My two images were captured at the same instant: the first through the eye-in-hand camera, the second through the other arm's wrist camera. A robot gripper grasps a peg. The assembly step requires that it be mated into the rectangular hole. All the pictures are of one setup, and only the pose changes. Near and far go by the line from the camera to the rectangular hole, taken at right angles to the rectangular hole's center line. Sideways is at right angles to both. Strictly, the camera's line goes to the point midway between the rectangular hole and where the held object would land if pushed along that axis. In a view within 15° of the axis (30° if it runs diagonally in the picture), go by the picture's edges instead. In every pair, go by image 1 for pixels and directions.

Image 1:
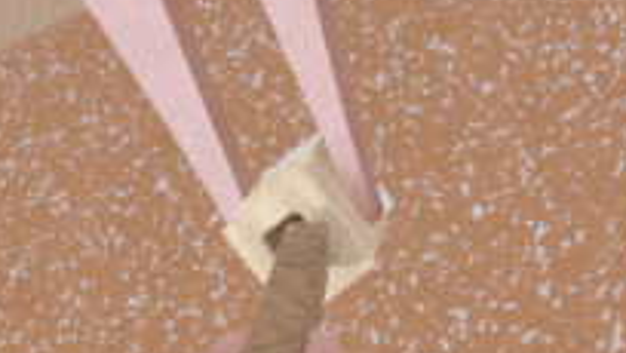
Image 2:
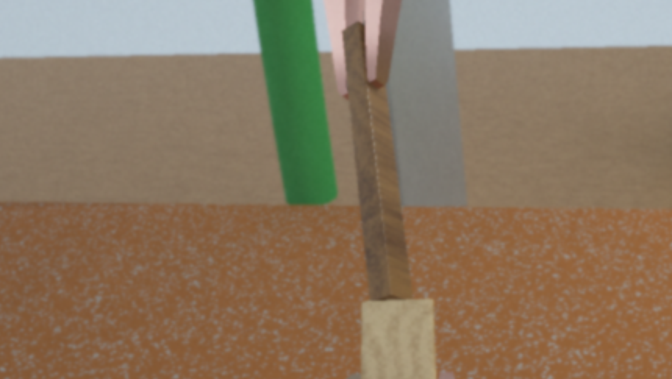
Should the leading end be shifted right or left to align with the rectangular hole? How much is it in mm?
Left, 1 mm

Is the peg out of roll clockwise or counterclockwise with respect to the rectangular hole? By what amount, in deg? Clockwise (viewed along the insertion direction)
Clockwise, 36.2 deg

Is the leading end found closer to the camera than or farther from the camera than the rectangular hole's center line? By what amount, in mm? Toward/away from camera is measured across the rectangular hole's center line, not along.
Closer, 1 mm

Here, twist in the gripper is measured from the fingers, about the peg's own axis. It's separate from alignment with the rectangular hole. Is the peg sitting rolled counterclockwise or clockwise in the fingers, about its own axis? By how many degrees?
0.0 deg
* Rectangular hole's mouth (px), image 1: (298, 248)

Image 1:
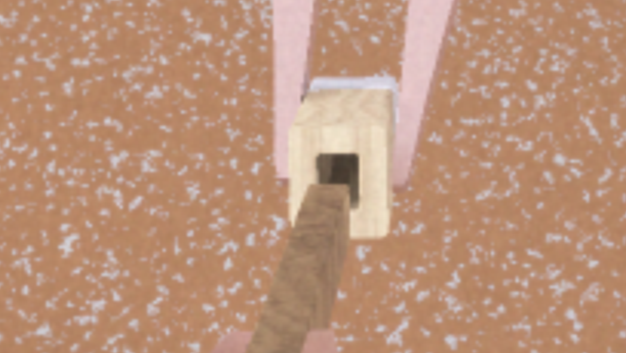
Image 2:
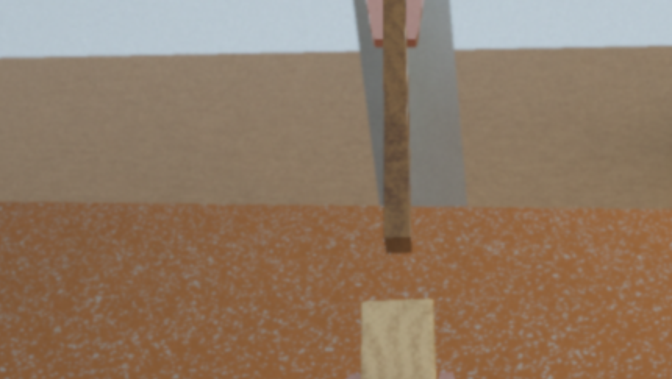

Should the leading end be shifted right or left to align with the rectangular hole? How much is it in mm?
0 mm

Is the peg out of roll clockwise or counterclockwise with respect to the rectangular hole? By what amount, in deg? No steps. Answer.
0.0 deg

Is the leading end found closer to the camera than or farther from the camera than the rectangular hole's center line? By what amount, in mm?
0 mm

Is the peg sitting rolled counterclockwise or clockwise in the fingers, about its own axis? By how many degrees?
0.0 deg
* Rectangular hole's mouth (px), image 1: (338, 182)
